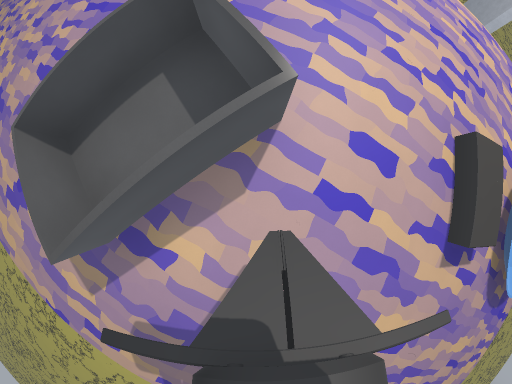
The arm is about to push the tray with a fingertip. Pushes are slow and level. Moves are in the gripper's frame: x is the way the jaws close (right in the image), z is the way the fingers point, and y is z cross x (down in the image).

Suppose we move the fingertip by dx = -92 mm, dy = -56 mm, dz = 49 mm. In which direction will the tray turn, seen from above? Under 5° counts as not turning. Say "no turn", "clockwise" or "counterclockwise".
no turn

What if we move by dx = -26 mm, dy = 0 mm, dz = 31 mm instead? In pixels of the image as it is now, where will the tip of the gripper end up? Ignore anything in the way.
(227, 194)
